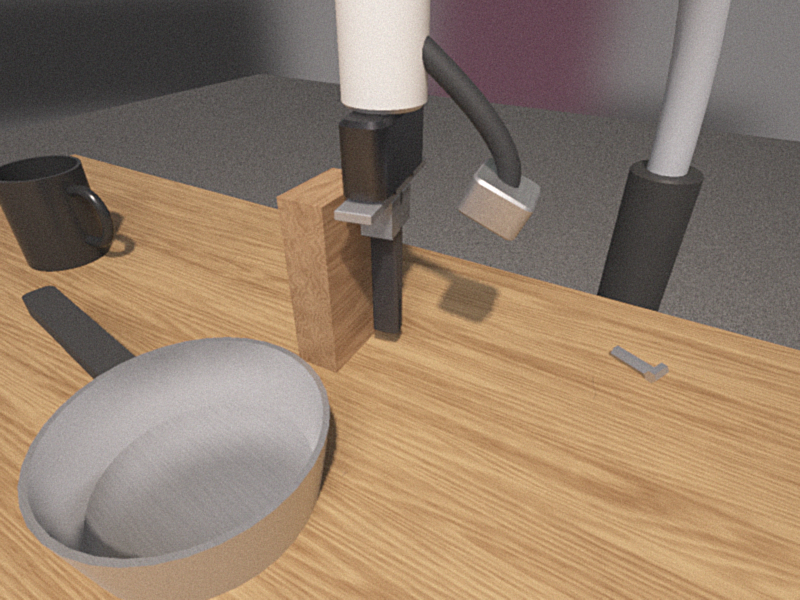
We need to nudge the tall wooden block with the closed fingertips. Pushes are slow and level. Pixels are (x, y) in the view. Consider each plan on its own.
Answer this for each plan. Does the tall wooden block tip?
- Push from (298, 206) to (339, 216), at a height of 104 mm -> Yes
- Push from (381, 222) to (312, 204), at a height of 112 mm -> Yes
